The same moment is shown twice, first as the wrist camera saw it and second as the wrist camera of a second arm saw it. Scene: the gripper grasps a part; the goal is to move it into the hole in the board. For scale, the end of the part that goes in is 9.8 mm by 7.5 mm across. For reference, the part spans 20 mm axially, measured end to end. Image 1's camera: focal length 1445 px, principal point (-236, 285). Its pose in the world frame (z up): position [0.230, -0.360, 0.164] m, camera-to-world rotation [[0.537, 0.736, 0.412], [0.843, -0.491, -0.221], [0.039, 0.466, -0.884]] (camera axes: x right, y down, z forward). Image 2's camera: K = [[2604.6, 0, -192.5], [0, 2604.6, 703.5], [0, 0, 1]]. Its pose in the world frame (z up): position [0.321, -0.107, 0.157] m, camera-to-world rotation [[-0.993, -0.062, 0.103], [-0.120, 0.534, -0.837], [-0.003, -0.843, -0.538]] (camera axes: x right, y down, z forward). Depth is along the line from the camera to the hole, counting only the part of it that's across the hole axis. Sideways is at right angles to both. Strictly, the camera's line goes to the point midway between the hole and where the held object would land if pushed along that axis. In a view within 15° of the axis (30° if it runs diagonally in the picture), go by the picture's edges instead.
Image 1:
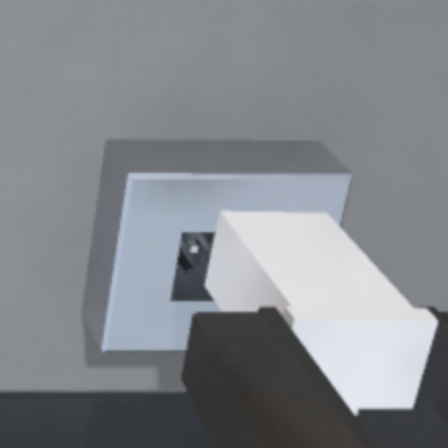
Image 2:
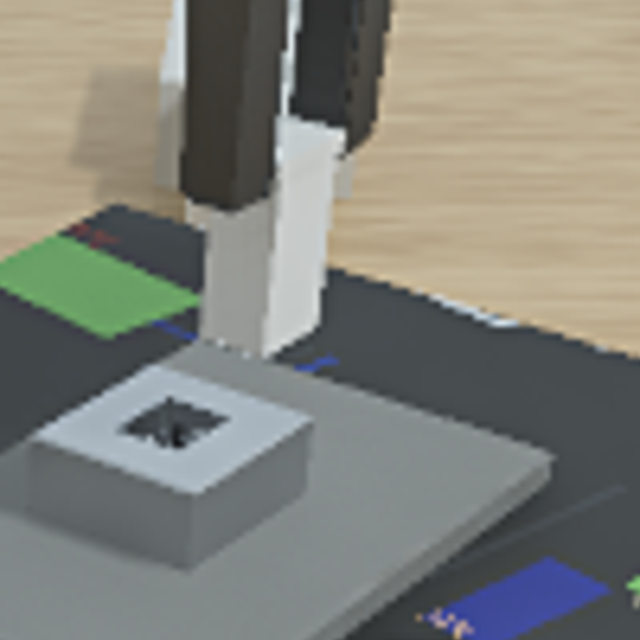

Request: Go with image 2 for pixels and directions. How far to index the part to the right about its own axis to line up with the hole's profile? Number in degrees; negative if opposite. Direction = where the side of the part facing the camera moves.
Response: 1.0
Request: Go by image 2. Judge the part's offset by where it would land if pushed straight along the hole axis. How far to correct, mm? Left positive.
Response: 8 mm
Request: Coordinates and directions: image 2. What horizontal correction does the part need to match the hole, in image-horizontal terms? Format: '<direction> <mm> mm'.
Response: left 8 mm
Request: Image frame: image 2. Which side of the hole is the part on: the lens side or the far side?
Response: the lens side
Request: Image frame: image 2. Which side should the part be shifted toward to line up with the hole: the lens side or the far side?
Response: the far side
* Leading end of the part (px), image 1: (264, 248)
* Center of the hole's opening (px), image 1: (225, 267)
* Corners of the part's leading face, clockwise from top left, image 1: (218, 209), (325, 211), (307, 285), (203, 284)
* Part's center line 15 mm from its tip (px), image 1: (327, 330)
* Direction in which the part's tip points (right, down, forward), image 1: [-0.04, -0.47, 0.88]
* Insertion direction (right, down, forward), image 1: [-0.04, -0.47, 0.88]
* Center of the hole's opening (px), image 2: (173, 424)
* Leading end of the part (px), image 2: (258, 334)
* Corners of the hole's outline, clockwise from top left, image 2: (114, 429), (169, 397), (231, 418), (177, 451)
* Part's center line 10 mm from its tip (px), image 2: (267, 240)
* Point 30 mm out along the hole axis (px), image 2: (195, 146)
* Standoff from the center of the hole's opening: 12 mm
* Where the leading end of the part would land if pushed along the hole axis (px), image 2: (247, 441)
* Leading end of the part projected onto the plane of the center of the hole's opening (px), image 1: (222, 194)
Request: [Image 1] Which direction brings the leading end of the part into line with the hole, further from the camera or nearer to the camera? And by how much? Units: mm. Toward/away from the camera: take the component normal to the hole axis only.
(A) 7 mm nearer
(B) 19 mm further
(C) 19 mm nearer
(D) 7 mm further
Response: D
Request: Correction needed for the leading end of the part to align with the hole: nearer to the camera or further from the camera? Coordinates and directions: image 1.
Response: Further
